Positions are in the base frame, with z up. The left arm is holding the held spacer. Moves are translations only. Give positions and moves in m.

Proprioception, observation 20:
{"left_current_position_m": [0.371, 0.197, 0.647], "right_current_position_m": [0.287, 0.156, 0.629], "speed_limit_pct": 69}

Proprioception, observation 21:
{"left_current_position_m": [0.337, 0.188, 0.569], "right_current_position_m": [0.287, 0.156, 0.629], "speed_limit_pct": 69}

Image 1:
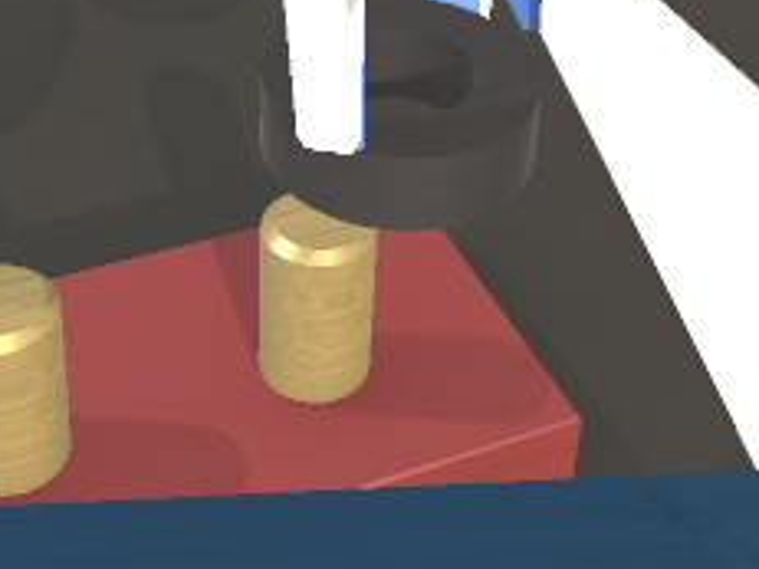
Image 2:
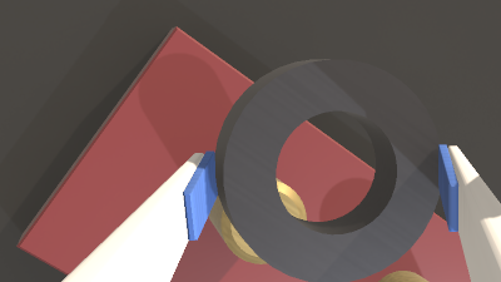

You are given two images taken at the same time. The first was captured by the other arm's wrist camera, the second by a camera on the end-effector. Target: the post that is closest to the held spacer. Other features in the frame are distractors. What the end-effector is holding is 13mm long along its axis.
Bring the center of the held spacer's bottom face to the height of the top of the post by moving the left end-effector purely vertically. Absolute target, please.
[0.337, 0.188, 0.542]
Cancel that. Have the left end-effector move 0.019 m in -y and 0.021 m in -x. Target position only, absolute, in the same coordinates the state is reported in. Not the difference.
[0.316, 0.169, 0.569]
